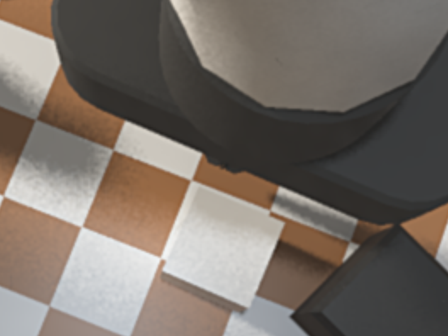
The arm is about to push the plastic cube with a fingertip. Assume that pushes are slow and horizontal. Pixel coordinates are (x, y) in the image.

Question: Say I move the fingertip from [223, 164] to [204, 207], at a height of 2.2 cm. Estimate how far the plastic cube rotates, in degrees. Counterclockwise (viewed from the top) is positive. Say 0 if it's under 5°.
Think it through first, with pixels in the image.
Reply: In the image, it goes mostly down.
The center of mass is at [219, 251].
The push's line passes left of the center of mass.
Pushing down, left of the center of mass, turns it counterclockwise.
Answer: 7
